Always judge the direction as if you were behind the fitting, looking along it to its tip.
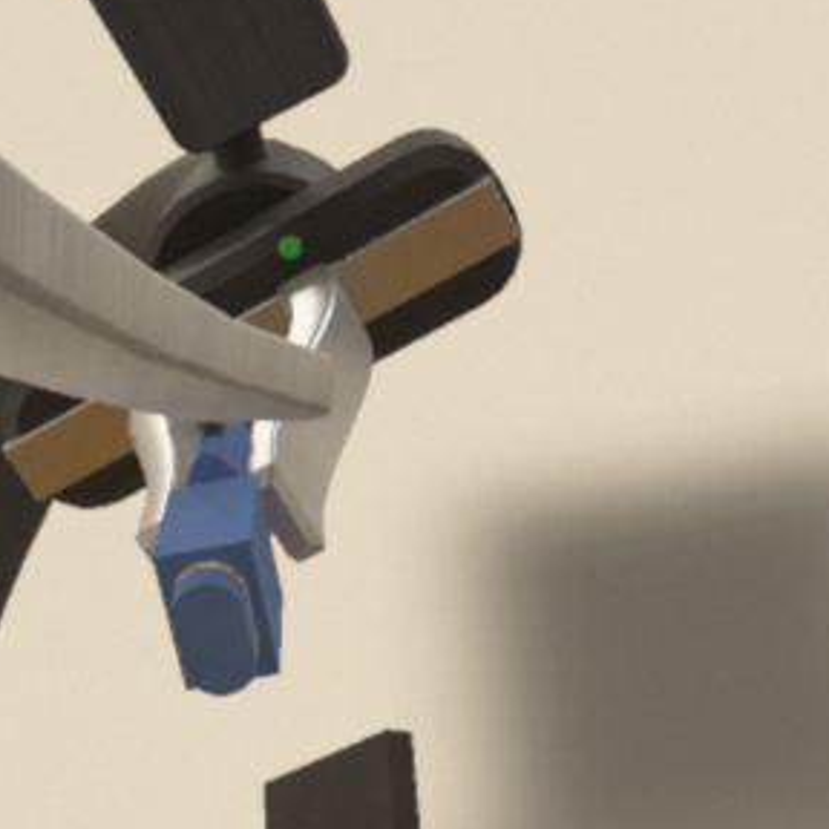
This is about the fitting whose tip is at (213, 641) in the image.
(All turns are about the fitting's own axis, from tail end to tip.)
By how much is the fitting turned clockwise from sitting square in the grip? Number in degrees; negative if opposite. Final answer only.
-19
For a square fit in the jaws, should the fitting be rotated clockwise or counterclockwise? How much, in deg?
19 degrees clockwise
